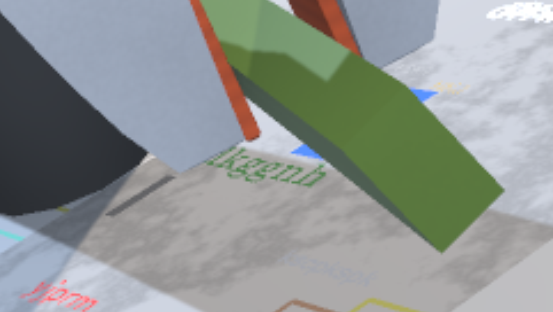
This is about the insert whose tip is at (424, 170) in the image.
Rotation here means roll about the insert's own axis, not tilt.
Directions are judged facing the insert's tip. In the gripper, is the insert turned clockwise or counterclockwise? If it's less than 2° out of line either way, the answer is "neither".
Counterclockwise
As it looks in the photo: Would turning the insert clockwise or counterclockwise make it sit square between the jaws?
Clockwise
